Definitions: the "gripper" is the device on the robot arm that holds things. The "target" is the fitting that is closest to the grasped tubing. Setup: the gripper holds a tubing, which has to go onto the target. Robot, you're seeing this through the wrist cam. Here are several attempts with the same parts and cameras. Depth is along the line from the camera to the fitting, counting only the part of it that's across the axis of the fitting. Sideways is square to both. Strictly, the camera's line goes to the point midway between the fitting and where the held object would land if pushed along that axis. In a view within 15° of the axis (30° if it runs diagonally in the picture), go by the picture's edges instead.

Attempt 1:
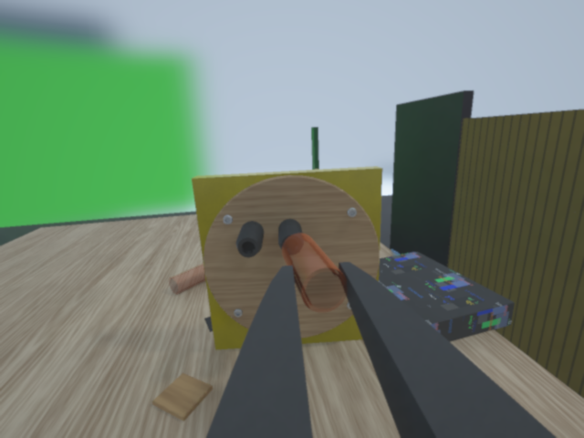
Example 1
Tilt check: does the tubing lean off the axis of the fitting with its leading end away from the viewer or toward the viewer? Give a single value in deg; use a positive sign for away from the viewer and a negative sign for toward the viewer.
1
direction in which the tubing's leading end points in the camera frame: [-0.18, -0.22, 0.96]

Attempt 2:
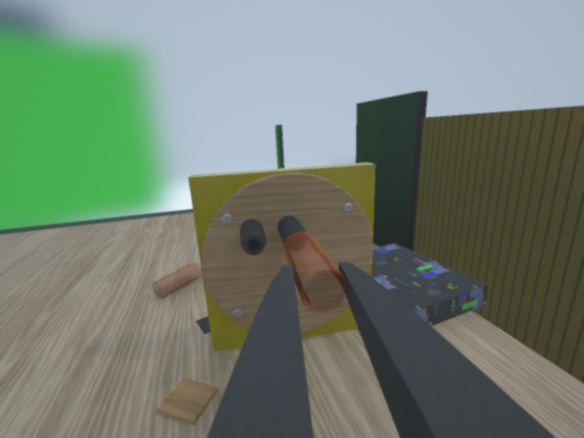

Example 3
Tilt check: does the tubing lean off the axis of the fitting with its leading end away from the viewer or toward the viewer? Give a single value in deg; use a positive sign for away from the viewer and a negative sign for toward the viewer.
1
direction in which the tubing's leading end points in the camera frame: [-0.17, -0.26, 0.95]

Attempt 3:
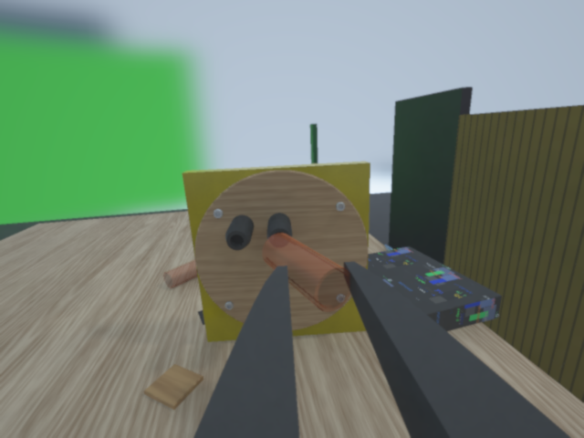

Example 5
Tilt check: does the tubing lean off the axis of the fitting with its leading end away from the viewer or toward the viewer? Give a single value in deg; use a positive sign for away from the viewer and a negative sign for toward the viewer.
1
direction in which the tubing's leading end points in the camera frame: [-0.49, -0.23, 0.84]

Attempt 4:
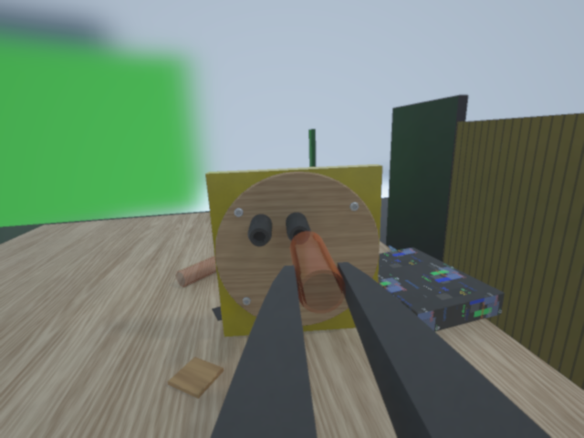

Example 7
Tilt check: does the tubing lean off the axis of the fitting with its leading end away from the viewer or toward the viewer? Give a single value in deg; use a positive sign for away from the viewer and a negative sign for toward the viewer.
0
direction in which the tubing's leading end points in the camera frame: [-0.07, -0.26, 0.96]

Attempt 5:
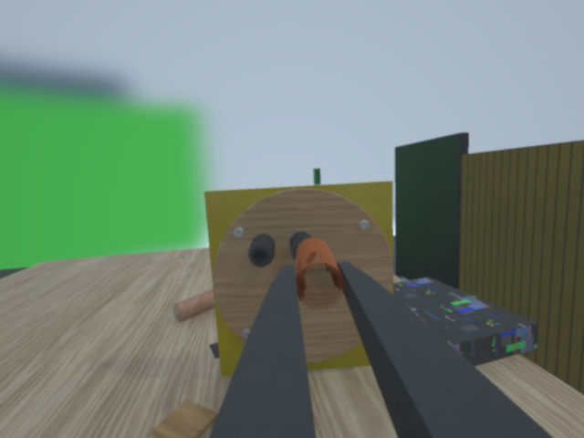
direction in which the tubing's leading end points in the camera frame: [0.02, -0.13, 0.99]
